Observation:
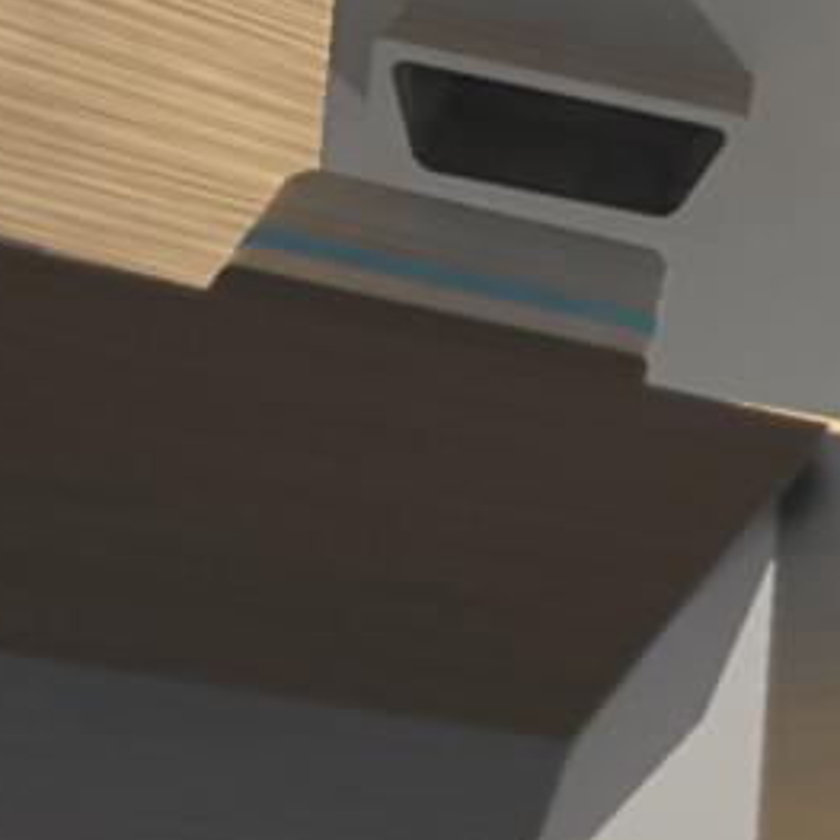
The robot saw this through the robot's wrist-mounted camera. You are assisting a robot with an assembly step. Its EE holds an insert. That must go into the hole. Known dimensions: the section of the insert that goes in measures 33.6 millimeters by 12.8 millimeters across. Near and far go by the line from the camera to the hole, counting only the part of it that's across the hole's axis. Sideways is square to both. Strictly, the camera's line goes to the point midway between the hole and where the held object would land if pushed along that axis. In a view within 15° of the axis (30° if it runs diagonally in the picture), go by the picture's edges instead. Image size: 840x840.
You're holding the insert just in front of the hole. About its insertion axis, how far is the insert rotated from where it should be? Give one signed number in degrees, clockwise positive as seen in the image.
+3°
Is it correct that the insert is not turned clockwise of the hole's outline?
No
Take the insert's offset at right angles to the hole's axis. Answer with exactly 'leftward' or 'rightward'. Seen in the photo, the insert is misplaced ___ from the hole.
leftward
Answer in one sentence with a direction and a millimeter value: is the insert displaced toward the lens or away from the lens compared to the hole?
It is displaced 1.6 mm away from the lens.
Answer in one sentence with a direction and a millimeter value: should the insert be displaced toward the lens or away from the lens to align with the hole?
It should be displaced 1.6 mm toward the lens.
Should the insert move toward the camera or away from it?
toward
